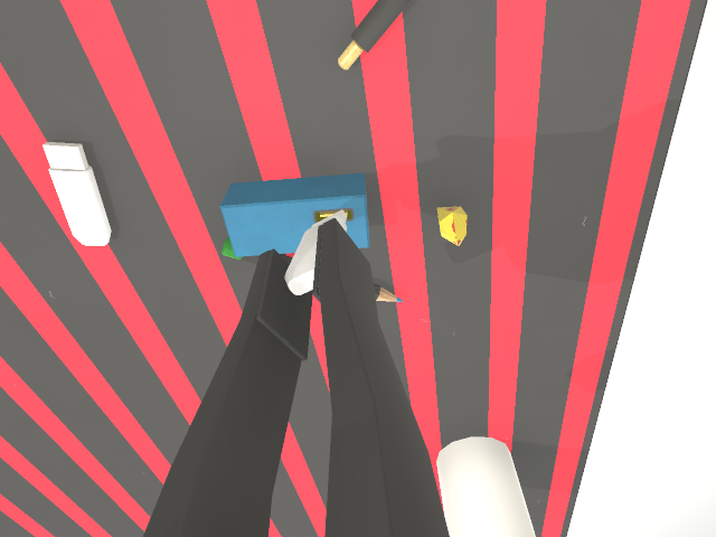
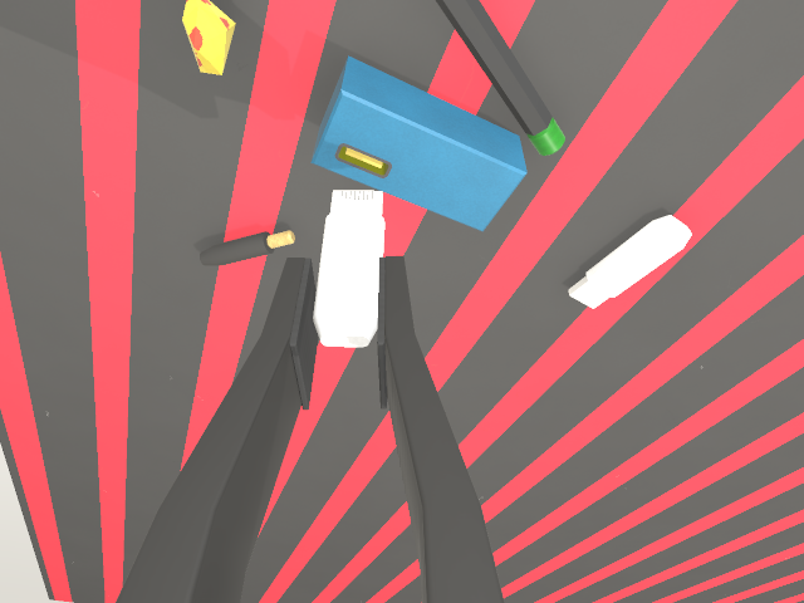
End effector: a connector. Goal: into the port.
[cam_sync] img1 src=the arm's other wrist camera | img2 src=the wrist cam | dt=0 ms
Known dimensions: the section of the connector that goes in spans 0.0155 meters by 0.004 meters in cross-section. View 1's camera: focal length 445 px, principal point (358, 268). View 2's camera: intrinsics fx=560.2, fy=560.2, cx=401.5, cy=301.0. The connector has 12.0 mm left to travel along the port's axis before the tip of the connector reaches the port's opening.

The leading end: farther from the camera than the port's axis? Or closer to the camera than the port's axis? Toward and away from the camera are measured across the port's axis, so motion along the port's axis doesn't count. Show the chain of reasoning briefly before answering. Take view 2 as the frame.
View 2: leading end at (358, 194), port at (363, 161)
View 1: leading end at (329, 221), port at (333, 215)
Let g be the gap along the axis, d the offset away from view 2's camera, and s the offset to the right in view 2
s ≈ -0.4 mm
In view 2 it looks 10.2 mm out along the axis: 0.55 g + 0.84 d = 10.2
In view 1 it looks 2.4 mm out along the axis: 0.5 g - 0.78 d + 0.38 s = 2.4
Solving: g = 11.9 mm, d = 4.4 mm
Answer: farther
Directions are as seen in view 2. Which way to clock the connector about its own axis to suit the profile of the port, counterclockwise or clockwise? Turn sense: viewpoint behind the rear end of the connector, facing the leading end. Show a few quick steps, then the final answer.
Across its leading end, its midline runs from (333, 194) to (382, 194)
Matched to the port, that would run from (334, 186) to (380, 202)
So it's rolled about 26° counterclockwise
Answer: clockwise
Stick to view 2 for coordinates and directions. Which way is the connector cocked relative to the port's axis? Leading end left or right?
left
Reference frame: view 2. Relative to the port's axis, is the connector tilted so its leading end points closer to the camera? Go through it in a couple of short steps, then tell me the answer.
Leading end at (358, 194)
50 mm back along its center line: (345, 333)
If it were straight, that would be at (342, 314)
The difference has a component of 21.4 px farther from the camera
At about 2.51 px/mm, that's 21.4 / 2.51 = 8.5 mm
Its rear end leans asin(8.5 / 50) = 10° that way, so its leading end points closer to the camera
Answer: yes
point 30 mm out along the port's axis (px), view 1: (330, 253)
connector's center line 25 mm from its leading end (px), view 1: (320, 246)
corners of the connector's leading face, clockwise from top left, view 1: (311, 225), (342, 208), (347, 216), (316, 233)
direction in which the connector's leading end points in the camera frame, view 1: [0.08, -0.47, 0.88]
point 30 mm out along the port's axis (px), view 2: (355, 220)
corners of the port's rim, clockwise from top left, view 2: (342, 145), (389, 165), (383, 176), (337, 157)
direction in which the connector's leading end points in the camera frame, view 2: [0.02, -0.84, 0.54]
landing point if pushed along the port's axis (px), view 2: (361, 172)
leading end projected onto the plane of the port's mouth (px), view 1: (330, 207)
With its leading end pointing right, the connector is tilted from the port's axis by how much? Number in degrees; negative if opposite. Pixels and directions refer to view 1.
6
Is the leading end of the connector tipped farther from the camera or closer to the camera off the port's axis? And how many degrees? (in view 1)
8° farther
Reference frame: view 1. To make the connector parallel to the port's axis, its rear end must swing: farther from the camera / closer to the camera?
farther
